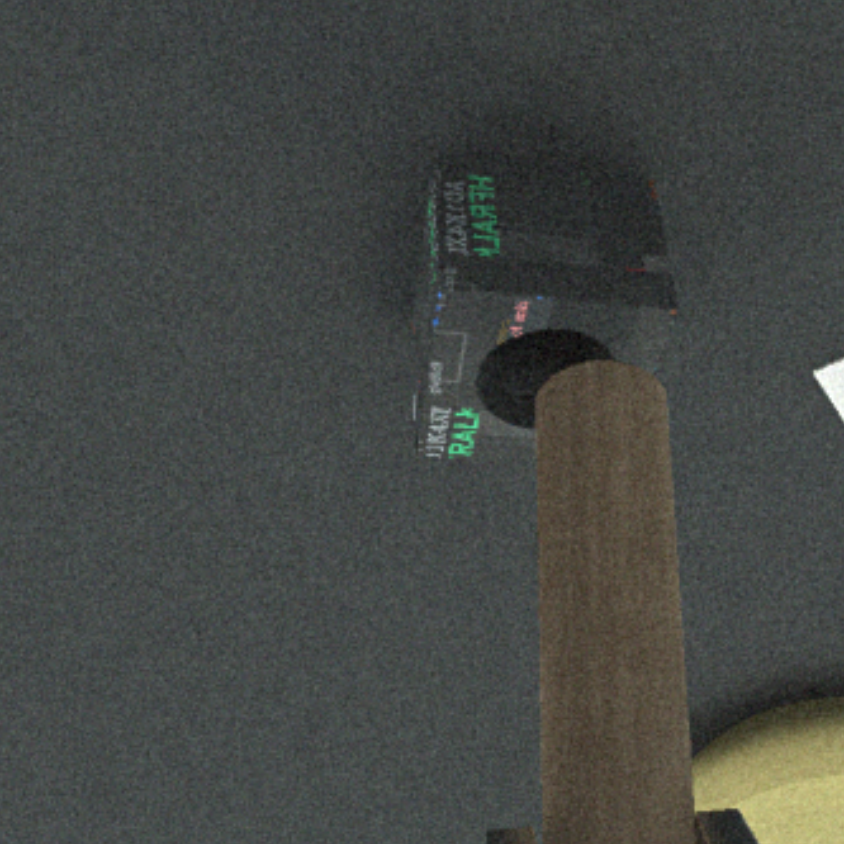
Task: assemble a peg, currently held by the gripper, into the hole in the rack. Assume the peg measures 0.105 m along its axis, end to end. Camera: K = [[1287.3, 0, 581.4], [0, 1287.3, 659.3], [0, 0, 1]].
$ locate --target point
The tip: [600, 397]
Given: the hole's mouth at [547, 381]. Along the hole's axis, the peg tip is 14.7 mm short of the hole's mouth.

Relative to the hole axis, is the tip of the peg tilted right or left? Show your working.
Tip at [600, 397]
50 mm back along its center line: [611, 658]
If it were straight, that would be at [634, 642]
The difference has a component of 23.9 px left
At about 6.46 px/mm, that's 23.9 / 6.46 = 3.7 mm
Its back end leans asin(3.7 / 50) = 4° that way, so its tip points right
Answer: right
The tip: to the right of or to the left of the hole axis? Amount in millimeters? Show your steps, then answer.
Tip at [600, 397], hole at [547, 381]
Gap along the axis ≈ 14.7 mm
Pushed straight in, it lands at [592, 335]
Its miss has a component of 50.1 px right
Scale that way ≈ 5.48 px/mm
Offset = 50.1 / 5.48 = 9.1 mm
Answer: right, 9.1 mm
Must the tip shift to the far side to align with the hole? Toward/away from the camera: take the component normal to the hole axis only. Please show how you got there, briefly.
Tip at [600, 397], hole at [547, 381]
Gap along the axis ≈ 14.7 mm
Pushed straight in, it lands at [592, 335]
Its miss has a component of 40.6 px to the near side
Scale that way ≈ 3.89 px/mm
Offset = 40.6 / 3.89 = 10.4 mm
Answer: yes
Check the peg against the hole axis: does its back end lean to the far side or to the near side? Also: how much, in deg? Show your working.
If it were straight, the peg would be seen about 48° from end-on
It's seen about 53° from end-on
Its back end leans 53 - 48 = 5° to the far side, so its tip points to the near side
Answer: far side, 5 degrees
